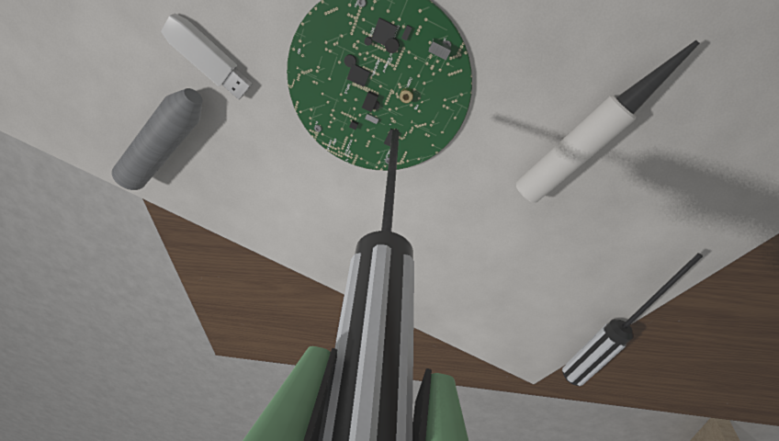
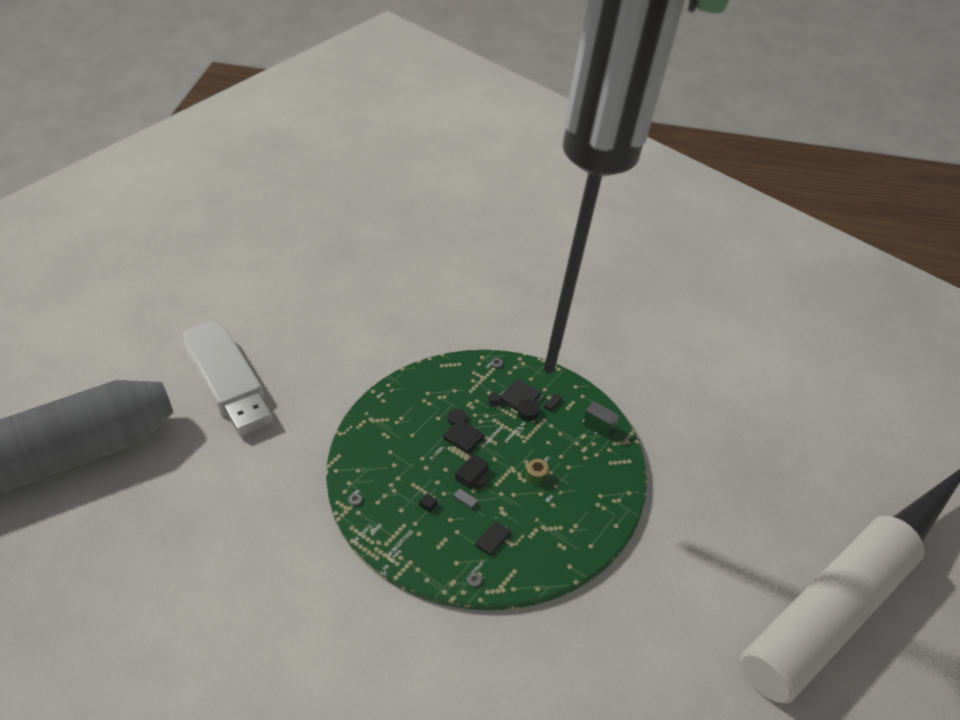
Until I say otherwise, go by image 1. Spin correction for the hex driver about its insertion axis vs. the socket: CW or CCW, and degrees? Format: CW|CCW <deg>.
CW 16.3
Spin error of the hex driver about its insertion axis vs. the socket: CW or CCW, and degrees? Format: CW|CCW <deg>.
CCW 16.3
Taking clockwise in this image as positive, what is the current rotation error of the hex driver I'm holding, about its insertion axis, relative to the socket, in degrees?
-16.3°
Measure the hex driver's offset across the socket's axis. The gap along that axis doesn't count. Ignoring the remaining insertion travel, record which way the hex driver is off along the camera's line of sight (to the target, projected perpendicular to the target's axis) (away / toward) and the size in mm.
Toward, 1 mm
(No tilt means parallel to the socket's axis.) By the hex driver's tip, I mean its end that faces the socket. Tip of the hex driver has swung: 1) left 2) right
1
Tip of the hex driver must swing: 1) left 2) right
2
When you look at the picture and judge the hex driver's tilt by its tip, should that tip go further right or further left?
The tip should go further right.
